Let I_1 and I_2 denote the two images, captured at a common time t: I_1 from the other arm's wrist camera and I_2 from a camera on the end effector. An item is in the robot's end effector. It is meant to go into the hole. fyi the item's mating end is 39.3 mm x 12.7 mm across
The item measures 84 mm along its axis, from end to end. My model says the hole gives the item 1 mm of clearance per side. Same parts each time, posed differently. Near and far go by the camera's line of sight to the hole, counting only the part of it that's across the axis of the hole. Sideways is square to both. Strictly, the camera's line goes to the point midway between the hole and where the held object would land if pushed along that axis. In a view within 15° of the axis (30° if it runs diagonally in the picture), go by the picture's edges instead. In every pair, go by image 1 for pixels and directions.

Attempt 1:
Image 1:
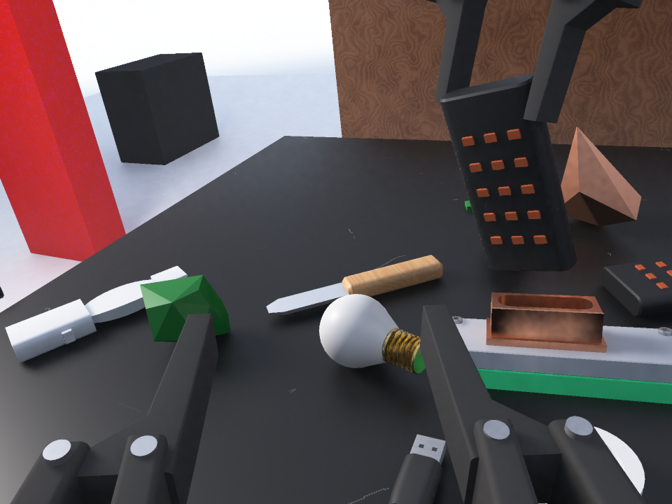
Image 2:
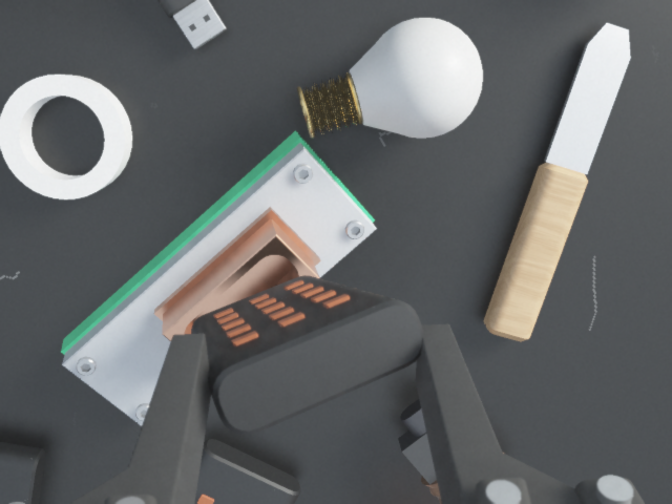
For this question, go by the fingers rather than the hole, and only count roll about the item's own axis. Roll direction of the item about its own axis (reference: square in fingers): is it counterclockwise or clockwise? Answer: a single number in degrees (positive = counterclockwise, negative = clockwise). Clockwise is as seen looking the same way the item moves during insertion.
18.7

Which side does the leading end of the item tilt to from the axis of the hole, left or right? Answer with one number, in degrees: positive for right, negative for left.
14.0
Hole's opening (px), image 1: (544, 301)
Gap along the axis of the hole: 1.88 cm

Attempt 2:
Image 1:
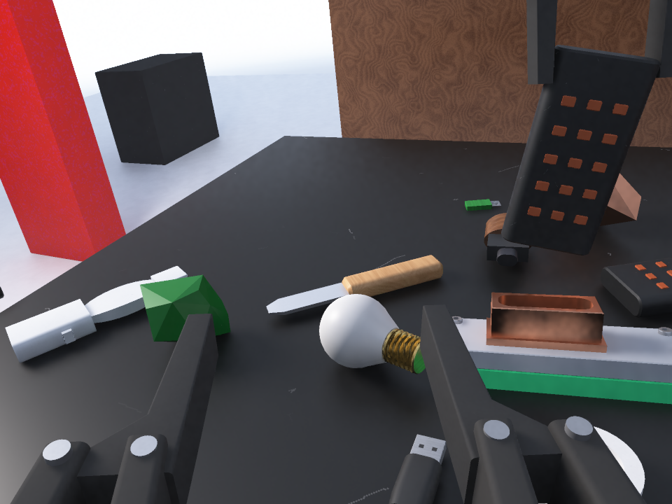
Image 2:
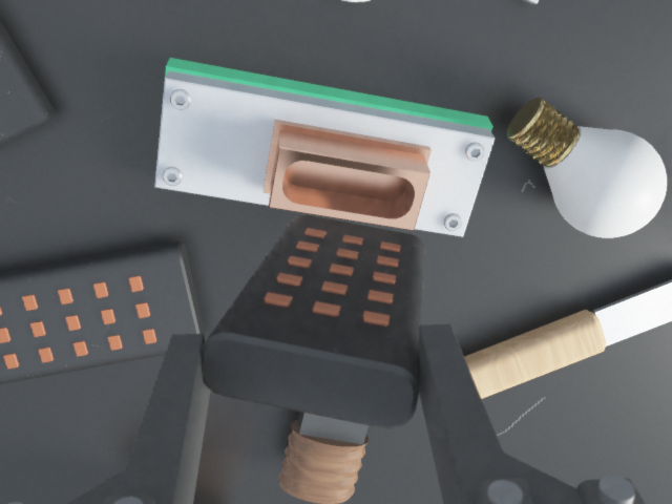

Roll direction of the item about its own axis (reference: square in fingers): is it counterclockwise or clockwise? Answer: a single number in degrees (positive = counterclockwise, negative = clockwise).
-10.0

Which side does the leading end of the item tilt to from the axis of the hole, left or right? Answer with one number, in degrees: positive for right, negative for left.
-13.1
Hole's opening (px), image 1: (544, 301)
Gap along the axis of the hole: 2.69 cm

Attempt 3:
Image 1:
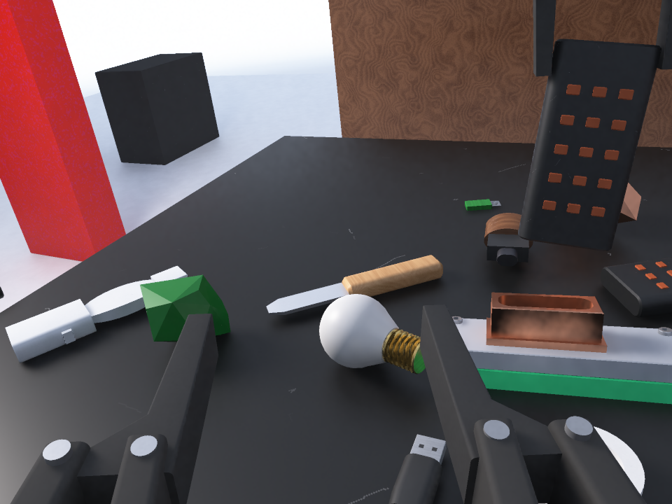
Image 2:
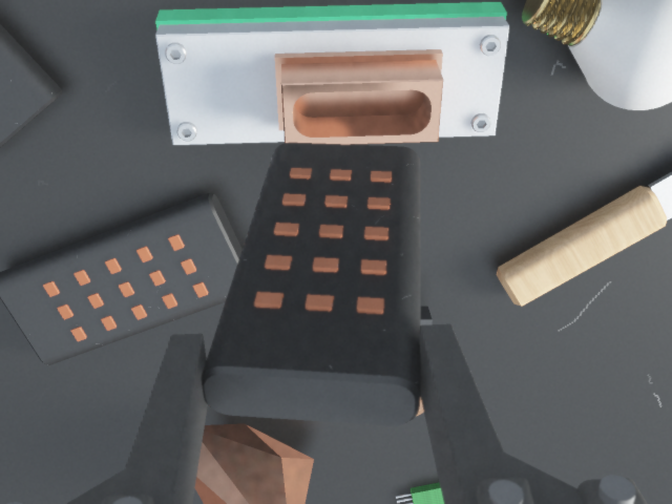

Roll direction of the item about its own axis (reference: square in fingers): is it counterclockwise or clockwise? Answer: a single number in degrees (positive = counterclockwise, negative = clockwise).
0.0

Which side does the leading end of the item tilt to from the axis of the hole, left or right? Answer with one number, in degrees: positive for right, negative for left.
-7.9
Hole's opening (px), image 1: (544, 301)
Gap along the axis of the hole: 2.88 cm

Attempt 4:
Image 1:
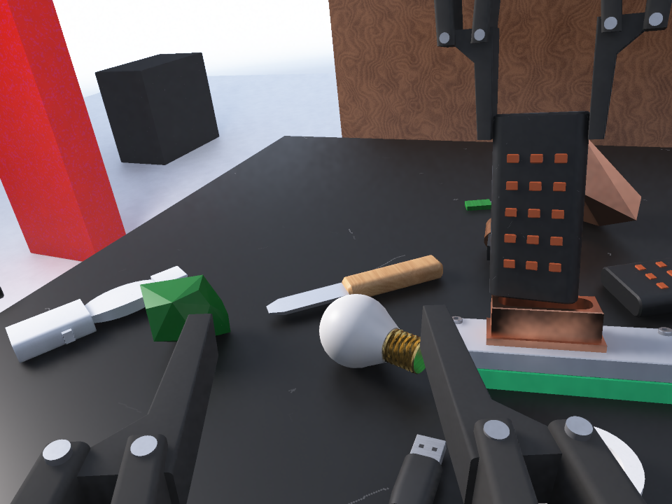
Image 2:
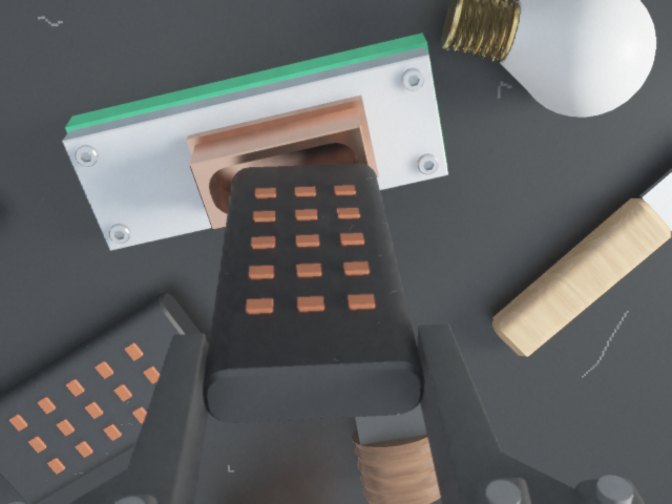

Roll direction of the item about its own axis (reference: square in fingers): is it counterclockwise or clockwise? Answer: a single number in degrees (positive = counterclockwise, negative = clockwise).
0.0

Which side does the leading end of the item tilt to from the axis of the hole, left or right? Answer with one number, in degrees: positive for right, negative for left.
0.3
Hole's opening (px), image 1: (544, 301)
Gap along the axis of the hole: 0.15 cm

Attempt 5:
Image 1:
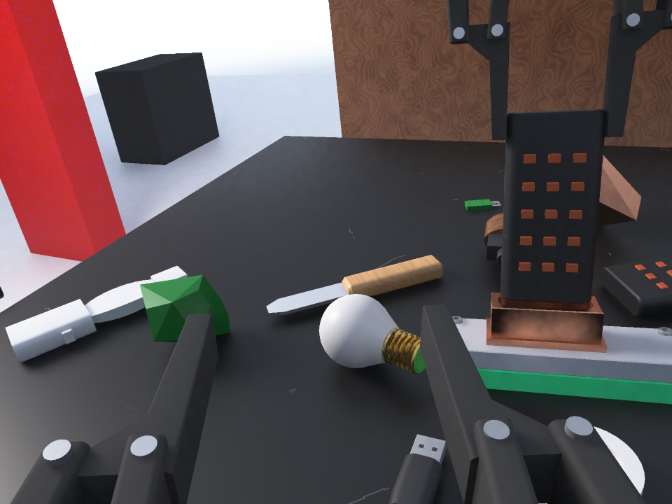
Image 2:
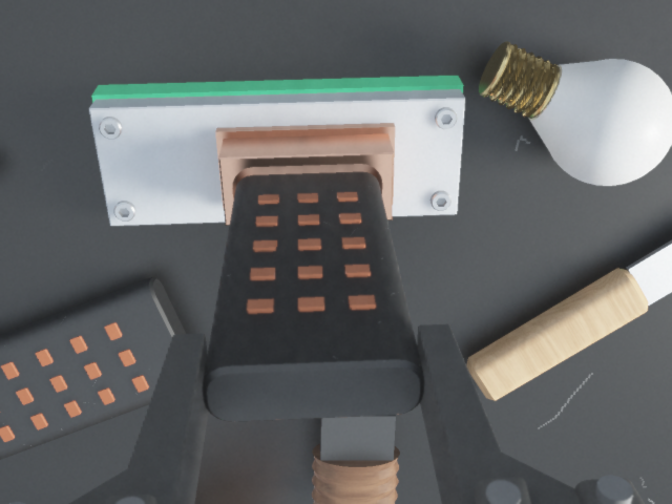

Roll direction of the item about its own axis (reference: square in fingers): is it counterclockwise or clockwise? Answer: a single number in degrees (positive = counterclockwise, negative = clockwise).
0.0

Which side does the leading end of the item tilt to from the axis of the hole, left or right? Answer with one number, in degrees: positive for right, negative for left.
0.0
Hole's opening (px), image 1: (544, 301)
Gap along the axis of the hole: 0.20 cm

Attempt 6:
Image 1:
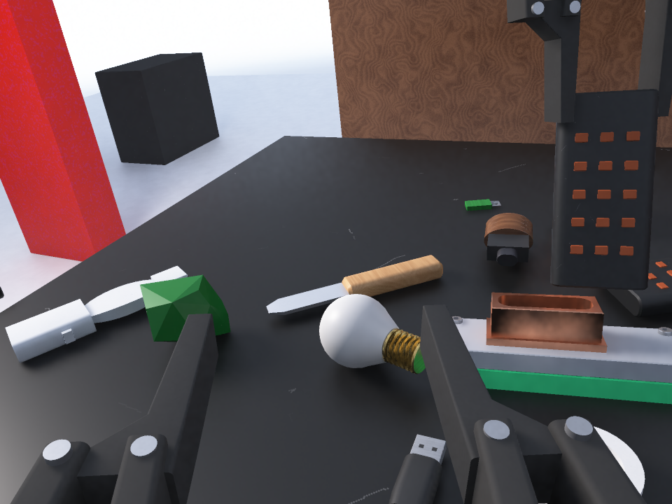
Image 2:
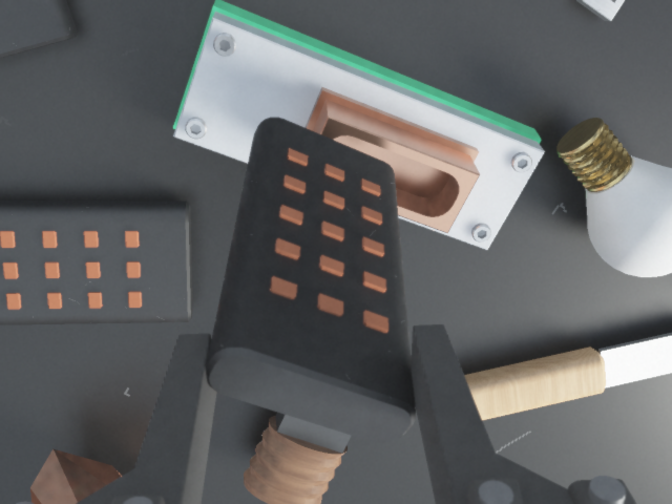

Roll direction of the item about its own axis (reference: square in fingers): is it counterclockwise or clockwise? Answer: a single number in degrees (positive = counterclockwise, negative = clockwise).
-25.9

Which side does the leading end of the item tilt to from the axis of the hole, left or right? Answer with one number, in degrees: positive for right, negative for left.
1.5
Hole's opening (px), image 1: (544, 301)
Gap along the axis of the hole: 0.94 cm
